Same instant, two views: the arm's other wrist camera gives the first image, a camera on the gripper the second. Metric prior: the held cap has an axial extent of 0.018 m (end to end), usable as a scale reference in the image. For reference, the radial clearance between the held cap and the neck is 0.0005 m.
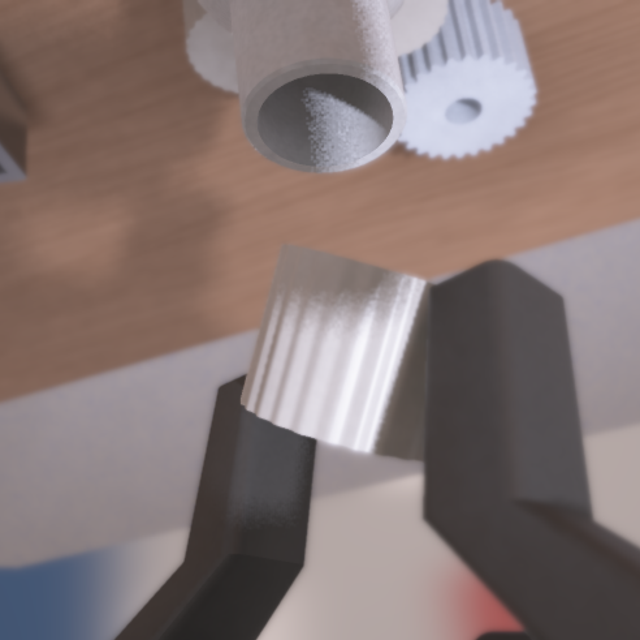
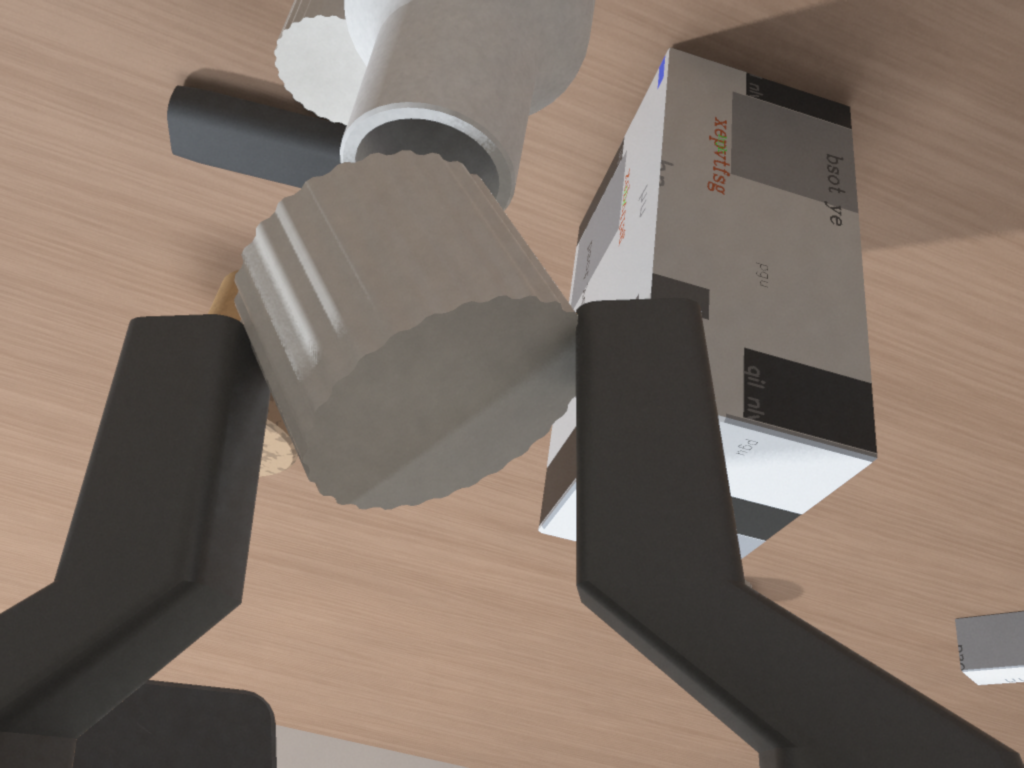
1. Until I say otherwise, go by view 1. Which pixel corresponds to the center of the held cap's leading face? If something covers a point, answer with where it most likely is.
(391, 277)
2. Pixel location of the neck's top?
(326, 124)
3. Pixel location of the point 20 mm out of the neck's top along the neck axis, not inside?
(348, 279)
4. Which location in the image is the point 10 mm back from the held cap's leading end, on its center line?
(368, 362)
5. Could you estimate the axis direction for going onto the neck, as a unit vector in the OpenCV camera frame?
[-0.17, -0.93, 0.32]
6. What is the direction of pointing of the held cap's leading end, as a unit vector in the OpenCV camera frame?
[0.28, -0.96, -0.08]
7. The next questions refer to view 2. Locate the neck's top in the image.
(427, 175)
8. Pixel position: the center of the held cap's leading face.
(373, 267)
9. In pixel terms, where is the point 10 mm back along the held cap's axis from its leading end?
(416, 345)
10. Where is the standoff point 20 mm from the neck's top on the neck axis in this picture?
(387, 326)
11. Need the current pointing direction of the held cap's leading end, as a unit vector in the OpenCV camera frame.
[-0.45, -0.72, 0.53]
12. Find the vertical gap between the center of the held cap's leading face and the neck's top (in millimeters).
18
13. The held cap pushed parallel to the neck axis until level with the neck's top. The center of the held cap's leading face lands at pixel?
(412, 128)
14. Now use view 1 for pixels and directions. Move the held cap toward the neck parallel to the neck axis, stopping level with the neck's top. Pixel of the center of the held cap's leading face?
(369, 143)
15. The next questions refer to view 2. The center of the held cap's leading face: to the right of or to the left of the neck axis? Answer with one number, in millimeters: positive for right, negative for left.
-3
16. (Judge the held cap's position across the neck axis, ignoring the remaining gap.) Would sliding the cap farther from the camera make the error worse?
No
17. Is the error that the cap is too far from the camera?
No
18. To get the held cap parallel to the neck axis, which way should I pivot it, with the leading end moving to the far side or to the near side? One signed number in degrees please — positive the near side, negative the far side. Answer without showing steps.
14
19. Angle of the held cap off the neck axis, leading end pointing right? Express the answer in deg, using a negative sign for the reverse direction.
-32
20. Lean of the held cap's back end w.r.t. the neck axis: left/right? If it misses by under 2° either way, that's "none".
Right
